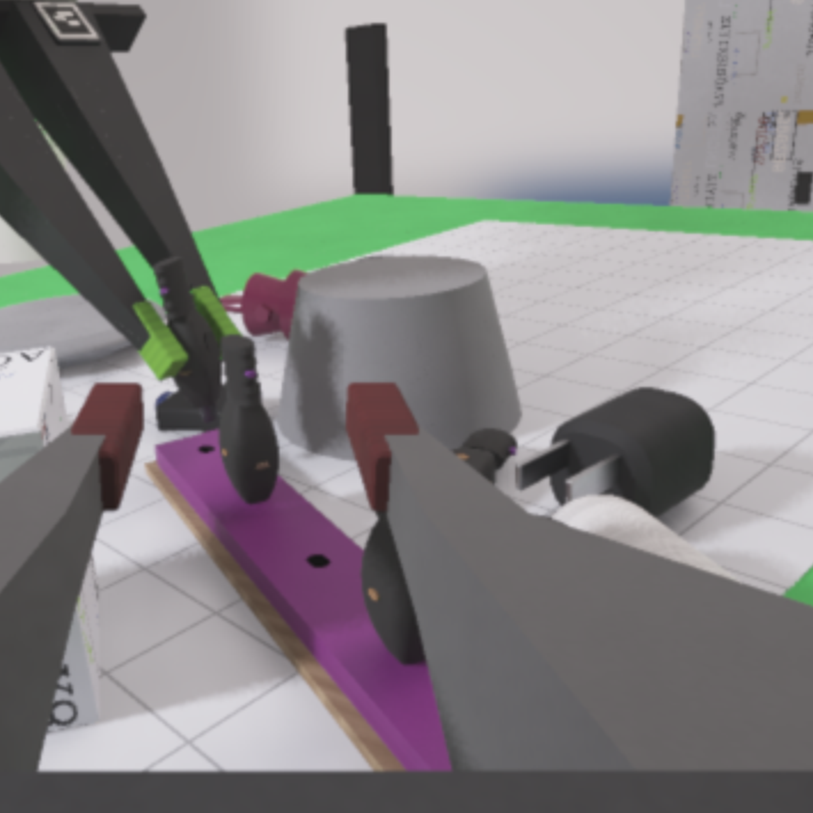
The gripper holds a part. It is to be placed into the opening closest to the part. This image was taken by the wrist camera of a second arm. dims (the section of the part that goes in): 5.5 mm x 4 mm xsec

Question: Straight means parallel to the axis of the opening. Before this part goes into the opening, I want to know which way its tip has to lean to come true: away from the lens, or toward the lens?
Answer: Away from the lens
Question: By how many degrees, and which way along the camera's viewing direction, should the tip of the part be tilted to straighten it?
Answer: 3° away from the camera
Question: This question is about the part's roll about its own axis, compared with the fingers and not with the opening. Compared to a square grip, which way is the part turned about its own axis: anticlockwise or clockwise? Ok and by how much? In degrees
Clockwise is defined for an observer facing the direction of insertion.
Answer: Can't tell exactly from this view: probably between 8 degrees anticlockwise and 62 degrees anticlockwise. A closer look or another angle would help.
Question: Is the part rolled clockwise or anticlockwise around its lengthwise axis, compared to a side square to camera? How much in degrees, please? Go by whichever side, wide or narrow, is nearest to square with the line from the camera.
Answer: Unclear from this view: somewhere between 33 degrees clockwise and 22 degrees anticlockwise. A closer look or another angle would help.
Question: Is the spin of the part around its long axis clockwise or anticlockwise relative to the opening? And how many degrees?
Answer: Can't tell exactly from this view: somewhere between 57 degrees clockwise and 2 degrees clockwise. I'd look again from closer, or from another side.
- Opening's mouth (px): (206, 448)
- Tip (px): (211, 419)
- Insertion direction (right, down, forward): [0.10, 0.93, 0.37]
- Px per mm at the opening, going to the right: 3.6
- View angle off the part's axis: 73 degrees
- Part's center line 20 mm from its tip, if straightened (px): (202, 350)
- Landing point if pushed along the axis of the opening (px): (214, 446)
